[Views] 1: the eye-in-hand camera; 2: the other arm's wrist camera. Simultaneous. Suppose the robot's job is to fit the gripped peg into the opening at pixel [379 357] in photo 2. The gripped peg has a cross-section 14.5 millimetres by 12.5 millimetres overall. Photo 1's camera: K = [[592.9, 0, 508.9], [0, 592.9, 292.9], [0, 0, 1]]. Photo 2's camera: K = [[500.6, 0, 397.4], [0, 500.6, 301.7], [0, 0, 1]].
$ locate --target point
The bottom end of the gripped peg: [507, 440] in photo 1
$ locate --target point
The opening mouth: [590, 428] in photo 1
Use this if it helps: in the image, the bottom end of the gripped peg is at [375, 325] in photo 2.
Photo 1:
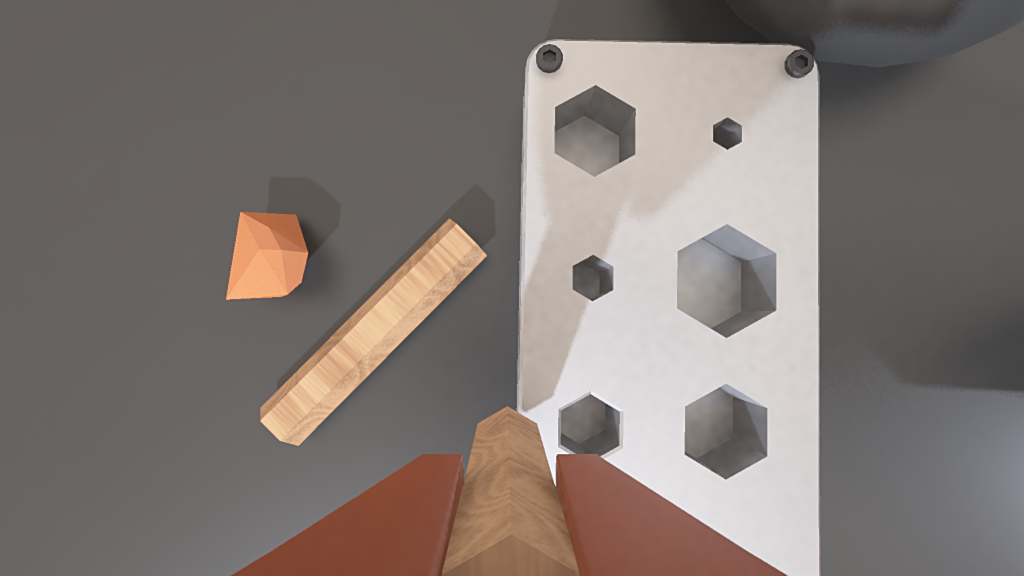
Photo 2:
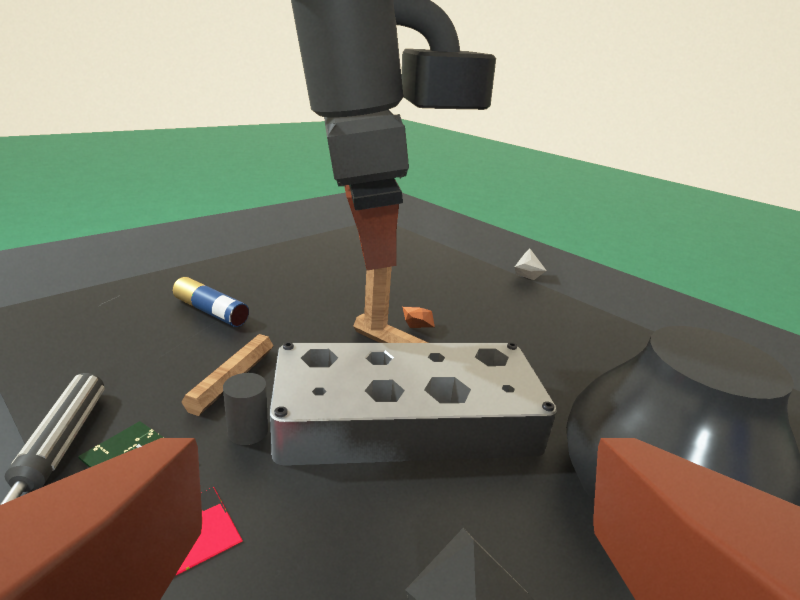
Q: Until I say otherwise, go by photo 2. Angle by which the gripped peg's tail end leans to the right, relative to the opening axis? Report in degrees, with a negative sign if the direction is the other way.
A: -1
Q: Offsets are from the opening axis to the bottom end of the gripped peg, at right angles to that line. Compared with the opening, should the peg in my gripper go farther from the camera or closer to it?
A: It should go closer to the camera.
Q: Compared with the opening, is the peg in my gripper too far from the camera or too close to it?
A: It's too far from the camera.
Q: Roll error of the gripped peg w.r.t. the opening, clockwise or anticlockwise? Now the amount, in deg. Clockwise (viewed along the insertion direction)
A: anticlockwise, 1°
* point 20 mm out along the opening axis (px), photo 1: [604, 447]
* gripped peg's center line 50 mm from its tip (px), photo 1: [509, 527]
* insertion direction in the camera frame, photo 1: [0.00, 0.04, 1.00]
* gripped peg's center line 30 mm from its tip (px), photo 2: [378, 280]
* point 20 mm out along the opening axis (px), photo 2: [381, 328]
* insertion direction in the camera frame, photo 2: [-0.08, 0.88, 0.46]
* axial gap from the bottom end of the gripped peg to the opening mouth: 11.0 mm
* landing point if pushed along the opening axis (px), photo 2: [374, 340]
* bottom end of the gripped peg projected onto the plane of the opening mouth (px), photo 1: [507, 431]
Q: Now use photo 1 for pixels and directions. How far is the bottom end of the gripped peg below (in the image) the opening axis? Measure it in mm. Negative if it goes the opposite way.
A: 0.6
